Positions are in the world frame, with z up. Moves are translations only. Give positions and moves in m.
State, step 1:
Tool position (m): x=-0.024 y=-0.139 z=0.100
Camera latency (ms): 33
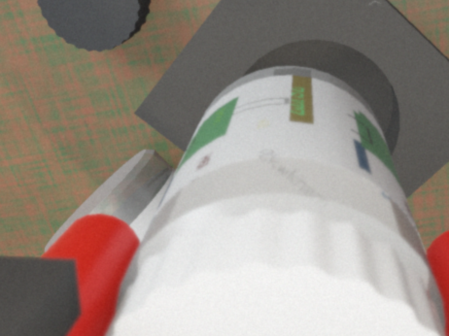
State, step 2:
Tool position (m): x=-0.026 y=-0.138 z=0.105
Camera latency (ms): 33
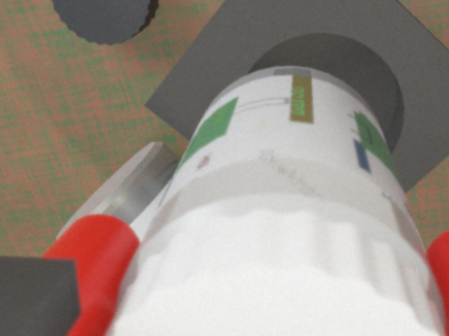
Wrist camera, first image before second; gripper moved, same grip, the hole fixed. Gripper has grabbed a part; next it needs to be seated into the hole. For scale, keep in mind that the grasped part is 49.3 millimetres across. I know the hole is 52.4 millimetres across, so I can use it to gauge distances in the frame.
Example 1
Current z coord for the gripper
0.105 m
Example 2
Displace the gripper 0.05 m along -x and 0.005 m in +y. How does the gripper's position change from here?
x=-0.050 y=0.005 z=0.000
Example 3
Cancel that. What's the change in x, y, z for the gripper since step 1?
x=-0.002 y=0.001 z=0.005
